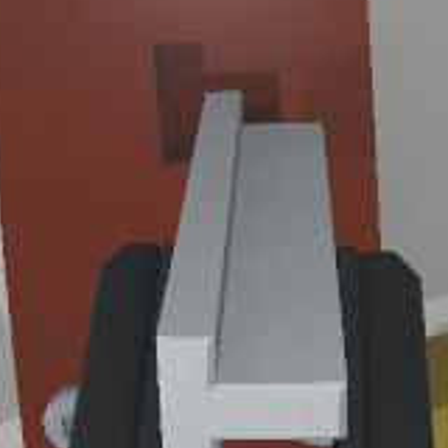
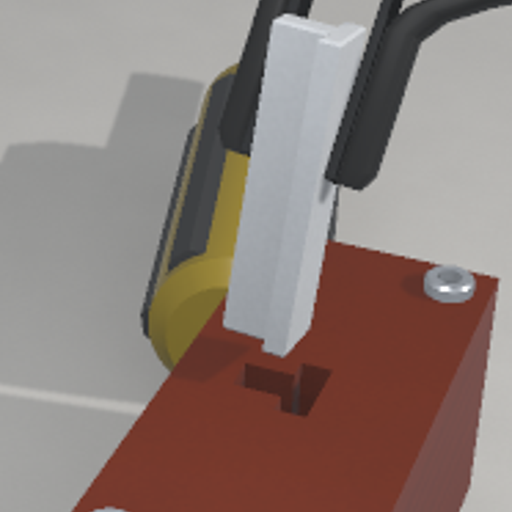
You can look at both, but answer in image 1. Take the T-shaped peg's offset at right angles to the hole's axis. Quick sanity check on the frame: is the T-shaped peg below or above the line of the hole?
Below
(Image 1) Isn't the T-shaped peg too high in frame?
No
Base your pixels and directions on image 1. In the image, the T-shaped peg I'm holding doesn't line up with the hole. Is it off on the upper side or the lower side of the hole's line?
lower
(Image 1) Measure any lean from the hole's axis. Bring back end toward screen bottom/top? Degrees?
Toward screen top, 9°
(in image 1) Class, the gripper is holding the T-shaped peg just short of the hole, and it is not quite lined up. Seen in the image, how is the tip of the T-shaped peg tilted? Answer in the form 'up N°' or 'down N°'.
up 9°
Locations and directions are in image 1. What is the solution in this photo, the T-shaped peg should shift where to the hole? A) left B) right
A
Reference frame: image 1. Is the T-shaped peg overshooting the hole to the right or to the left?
right
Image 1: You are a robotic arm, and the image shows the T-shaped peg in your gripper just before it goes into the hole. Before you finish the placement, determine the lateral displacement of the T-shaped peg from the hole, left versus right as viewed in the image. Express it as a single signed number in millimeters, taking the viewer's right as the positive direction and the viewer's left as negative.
+4 mm
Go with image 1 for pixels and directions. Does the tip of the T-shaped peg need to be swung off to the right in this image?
No.
